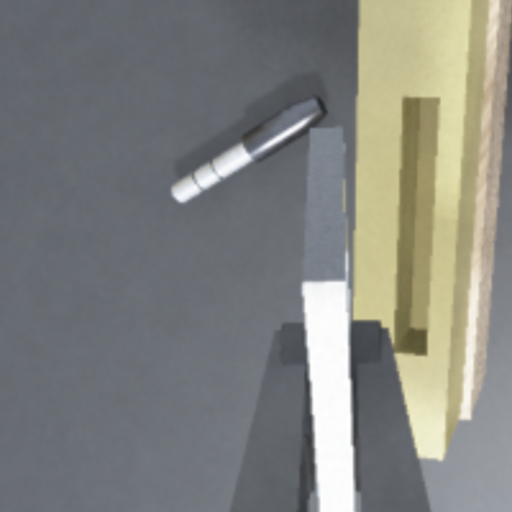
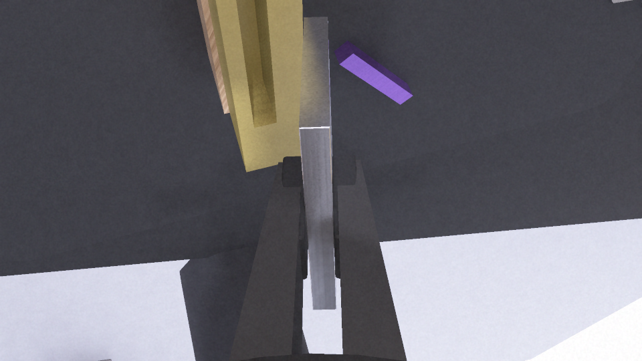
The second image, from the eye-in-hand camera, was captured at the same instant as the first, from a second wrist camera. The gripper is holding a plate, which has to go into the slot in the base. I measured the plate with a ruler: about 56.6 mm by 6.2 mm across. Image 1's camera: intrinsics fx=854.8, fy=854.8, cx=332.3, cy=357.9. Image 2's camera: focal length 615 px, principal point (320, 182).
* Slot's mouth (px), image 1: (415, 232)
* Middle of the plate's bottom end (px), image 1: (332, 255)
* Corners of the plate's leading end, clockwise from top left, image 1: (310, 127), (343, 126), (351, 359), (324, 359)
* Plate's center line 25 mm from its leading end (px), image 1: (332, 328)
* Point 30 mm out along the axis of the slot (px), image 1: (384, 262)
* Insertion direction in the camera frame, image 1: [0.29, -0.33, 0.90]
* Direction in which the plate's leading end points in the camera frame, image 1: [0.00, -0.64, 0.77]
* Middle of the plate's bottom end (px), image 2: (320, 108)
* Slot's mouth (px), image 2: (259, 68)
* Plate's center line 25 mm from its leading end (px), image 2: (320, 161)
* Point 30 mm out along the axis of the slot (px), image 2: (284, 147)
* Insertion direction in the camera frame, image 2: [-0.29, -0.83, 0.49]
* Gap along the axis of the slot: 21 mm
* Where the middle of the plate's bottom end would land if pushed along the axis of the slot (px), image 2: (300, 56)
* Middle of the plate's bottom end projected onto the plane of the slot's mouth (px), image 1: (358, 235)
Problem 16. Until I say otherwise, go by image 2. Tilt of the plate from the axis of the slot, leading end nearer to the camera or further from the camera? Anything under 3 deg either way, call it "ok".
Further
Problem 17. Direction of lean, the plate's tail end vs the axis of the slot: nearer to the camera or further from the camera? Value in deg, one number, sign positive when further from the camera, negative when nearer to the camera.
-23
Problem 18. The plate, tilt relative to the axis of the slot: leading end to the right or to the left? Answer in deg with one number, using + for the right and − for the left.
12
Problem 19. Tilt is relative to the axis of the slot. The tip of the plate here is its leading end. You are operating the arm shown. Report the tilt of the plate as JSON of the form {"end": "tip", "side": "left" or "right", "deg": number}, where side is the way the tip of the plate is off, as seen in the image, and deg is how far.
{"end": "tip", "side": "right", "deg": 12}
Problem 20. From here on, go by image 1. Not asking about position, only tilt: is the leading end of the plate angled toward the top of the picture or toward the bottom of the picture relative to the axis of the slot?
Up
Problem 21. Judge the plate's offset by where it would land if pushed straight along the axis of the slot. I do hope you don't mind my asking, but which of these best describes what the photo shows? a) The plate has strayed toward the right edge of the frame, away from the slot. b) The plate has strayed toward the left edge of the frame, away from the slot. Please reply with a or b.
b
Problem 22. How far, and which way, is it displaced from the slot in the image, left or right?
13 mm left
